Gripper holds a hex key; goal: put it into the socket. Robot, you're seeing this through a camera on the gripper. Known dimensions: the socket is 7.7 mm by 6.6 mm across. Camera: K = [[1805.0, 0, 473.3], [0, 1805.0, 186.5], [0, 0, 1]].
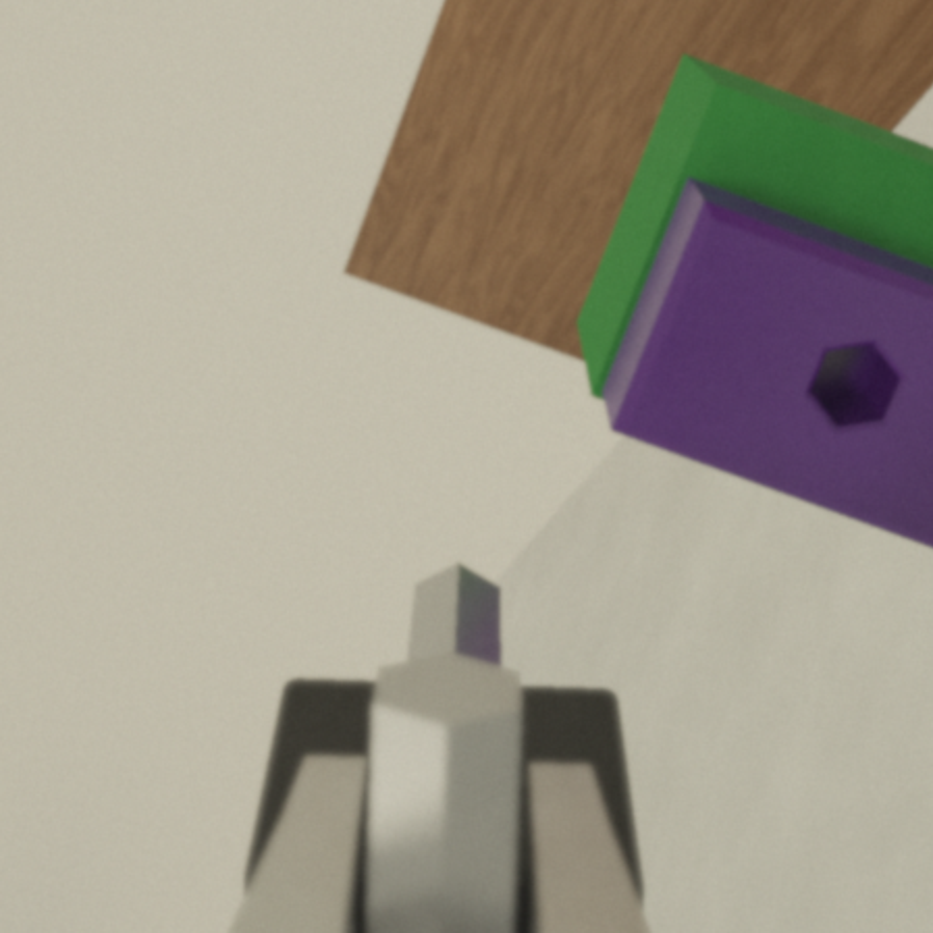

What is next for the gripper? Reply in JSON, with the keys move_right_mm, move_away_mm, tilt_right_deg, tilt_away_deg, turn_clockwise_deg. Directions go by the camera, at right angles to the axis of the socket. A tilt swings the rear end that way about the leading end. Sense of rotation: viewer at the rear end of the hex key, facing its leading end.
{"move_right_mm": 34.1, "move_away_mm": -0.3, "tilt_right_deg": 0, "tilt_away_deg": 0, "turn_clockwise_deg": 19}
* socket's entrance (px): (856, 387)
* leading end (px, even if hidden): (457, 606)
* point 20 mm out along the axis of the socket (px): (911, 464)
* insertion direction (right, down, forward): [0.01, -0.17, 0.99]
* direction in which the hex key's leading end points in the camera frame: [0.01, -0.17, 0.99]
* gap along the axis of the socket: 22 mm
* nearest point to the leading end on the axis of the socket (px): (918, 473)
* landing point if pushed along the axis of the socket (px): (462, 501)
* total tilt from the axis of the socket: 0°
